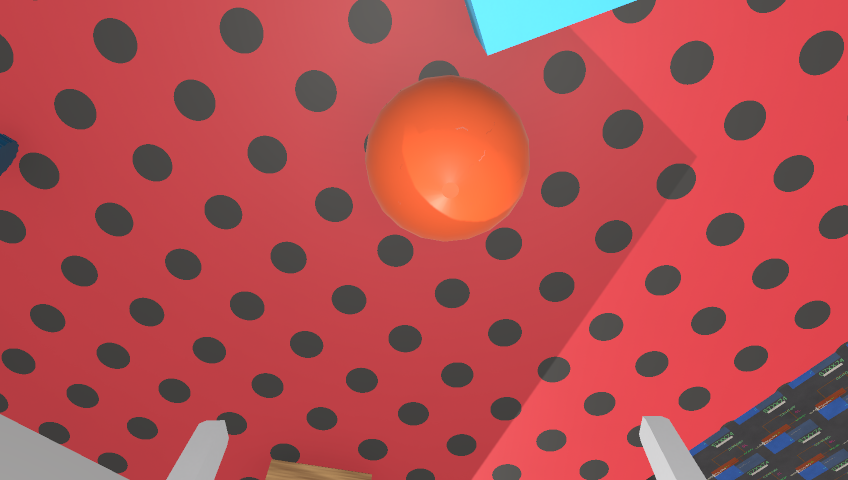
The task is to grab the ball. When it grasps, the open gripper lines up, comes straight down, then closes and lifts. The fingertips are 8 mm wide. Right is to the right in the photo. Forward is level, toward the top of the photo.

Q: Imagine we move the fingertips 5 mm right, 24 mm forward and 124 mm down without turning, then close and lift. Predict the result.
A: It's held firmly, and lifts cleanly.
